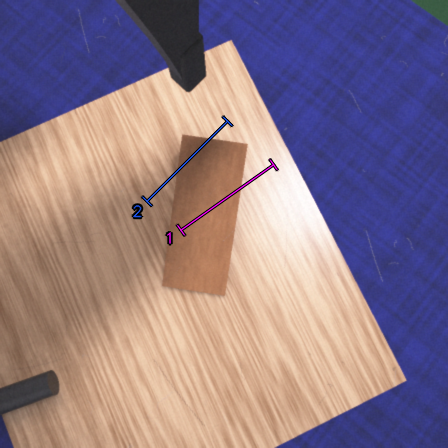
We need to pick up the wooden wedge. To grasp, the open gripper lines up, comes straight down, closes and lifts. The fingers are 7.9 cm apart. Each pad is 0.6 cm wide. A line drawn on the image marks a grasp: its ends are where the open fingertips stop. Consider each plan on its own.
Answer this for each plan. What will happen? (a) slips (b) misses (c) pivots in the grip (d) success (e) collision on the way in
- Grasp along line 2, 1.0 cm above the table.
a
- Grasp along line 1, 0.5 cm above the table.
e
